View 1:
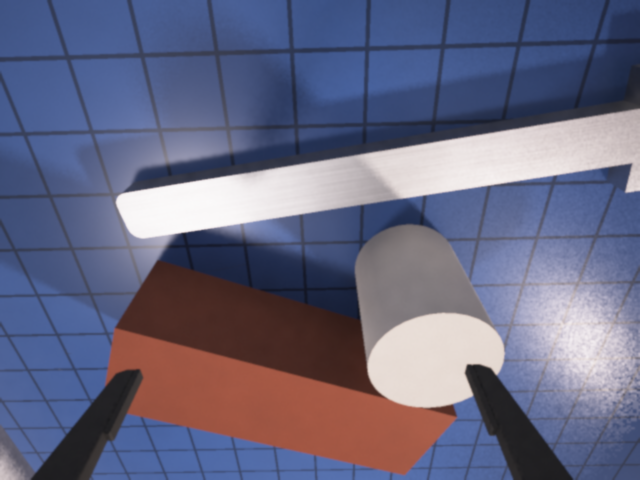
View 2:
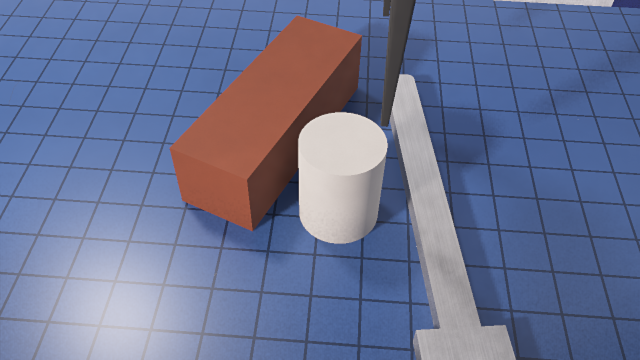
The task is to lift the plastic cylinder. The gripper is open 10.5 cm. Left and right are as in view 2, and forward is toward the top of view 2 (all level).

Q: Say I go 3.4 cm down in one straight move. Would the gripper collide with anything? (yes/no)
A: yes
